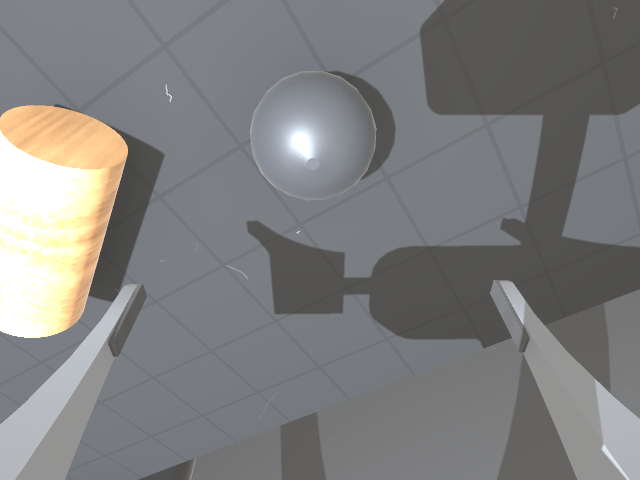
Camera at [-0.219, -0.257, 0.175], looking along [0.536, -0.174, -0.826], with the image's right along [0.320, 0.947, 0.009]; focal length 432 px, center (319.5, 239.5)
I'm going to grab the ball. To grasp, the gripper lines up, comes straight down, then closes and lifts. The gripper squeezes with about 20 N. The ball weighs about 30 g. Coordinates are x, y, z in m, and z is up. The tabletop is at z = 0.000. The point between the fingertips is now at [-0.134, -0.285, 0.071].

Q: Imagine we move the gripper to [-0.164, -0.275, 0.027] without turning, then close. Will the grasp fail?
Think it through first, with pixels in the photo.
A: Open fingertips: [165, 140] and [468, 138]
Their height above the table: 0.027 m
Way in: clear.
The fingers overlap it by 0.019 m from their tips.
Width at the pads: 0.043 m
Once gripped, the pads press on it about 10° from head-on.
Weight: about 30 g
Center of mass: [313, 137], 0.001 m horizontally from the middle of where it's gripped
The pads can hold that.
Answer: No.
